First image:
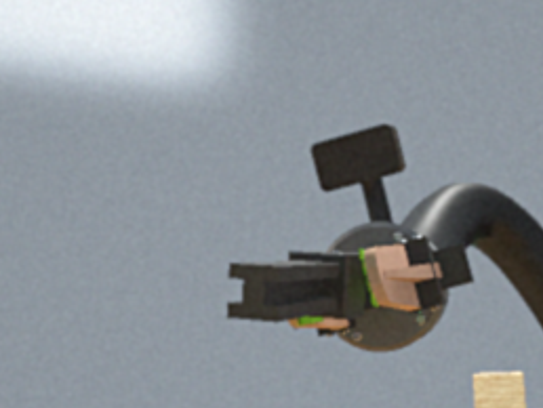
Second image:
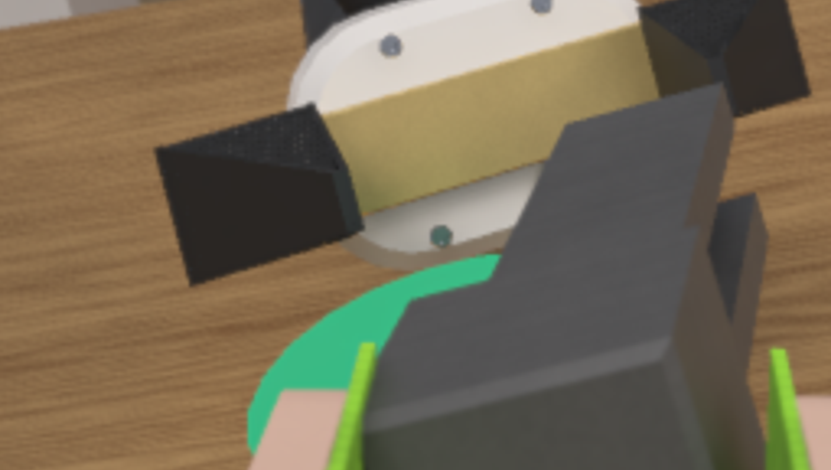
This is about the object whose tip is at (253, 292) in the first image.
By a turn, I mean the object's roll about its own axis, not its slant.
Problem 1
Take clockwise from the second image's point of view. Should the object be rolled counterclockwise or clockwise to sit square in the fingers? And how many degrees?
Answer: Clockwise, 19°
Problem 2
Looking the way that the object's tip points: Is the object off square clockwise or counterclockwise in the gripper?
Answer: Counterclockwise
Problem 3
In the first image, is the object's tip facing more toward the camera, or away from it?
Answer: Toward
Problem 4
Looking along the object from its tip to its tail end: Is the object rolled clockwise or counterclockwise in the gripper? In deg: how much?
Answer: Clockwise, 19°
